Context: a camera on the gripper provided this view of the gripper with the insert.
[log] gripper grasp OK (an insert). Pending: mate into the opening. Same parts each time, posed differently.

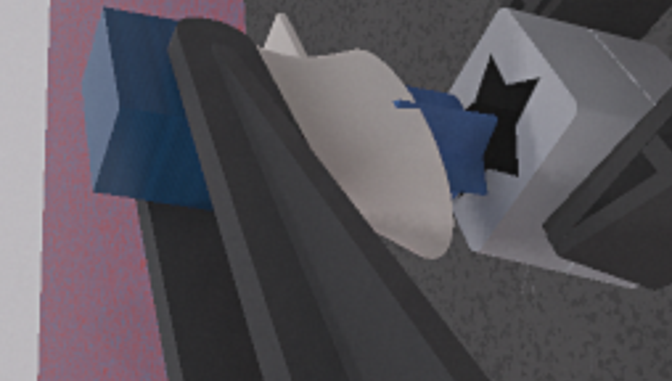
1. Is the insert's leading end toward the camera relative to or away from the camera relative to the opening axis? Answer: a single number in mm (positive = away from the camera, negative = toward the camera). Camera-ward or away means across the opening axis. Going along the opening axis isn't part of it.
1
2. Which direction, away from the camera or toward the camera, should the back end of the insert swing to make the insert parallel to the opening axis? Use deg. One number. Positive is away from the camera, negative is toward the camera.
3

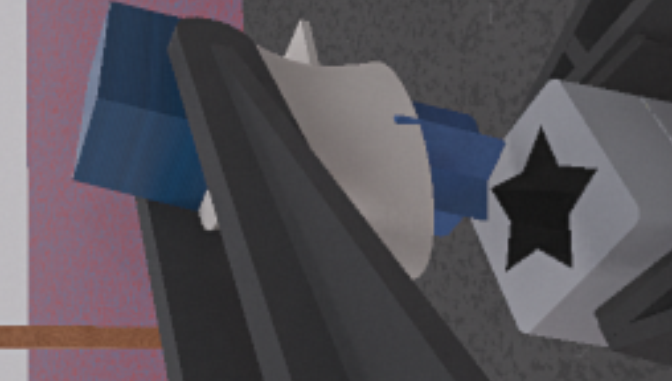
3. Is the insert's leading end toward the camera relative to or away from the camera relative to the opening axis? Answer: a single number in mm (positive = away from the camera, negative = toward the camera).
-2
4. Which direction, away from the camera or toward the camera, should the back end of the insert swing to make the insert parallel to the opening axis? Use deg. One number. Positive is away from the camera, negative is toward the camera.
-6

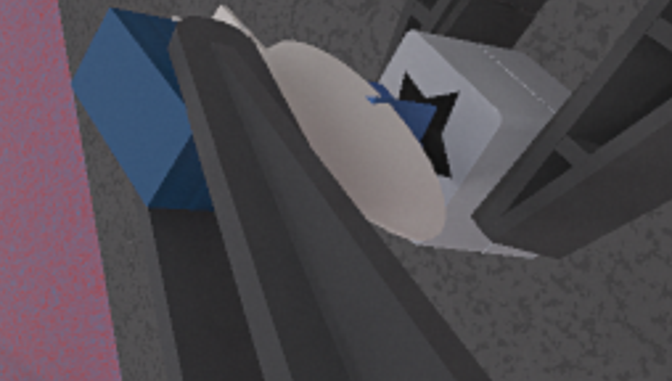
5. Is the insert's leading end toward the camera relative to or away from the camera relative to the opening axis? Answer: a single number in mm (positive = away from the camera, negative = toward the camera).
-2
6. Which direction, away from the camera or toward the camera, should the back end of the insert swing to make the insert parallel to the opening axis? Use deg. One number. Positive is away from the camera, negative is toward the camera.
13

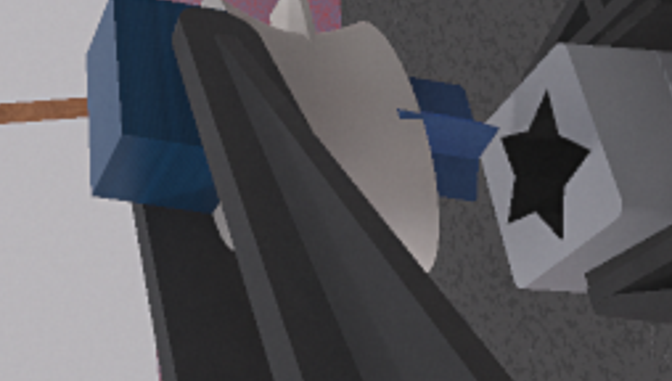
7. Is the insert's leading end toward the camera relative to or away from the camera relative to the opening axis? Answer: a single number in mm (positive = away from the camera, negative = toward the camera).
1
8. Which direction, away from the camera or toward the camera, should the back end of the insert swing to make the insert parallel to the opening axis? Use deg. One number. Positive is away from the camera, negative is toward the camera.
7

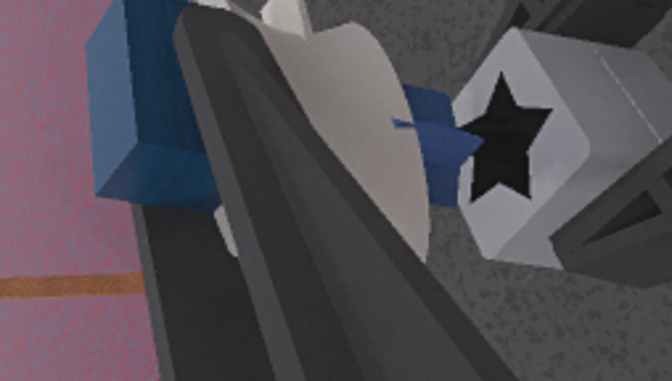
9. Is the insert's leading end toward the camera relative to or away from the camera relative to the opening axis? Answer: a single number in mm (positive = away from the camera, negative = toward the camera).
-3
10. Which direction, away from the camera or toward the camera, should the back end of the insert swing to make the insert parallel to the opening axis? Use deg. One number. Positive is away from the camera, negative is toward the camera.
6

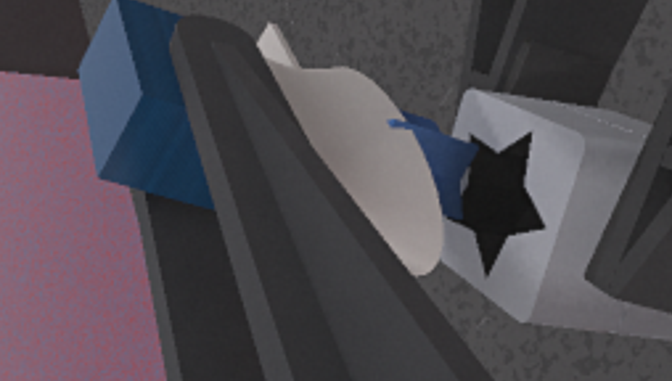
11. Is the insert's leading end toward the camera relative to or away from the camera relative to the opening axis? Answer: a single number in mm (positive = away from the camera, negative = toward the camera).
7
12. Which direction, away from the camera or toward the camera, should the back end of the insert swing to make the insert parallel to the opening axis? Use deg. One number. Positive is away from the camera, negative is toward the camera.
7

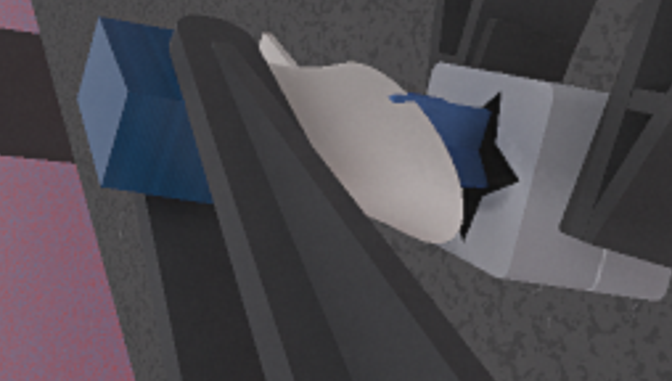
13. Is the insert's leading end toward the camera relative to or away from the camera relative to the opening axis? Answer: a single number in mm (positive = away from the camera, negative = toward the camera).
2
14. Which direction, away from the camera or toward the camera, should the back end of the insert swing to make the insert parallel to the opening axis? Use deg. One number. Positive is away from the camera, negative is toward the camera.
0
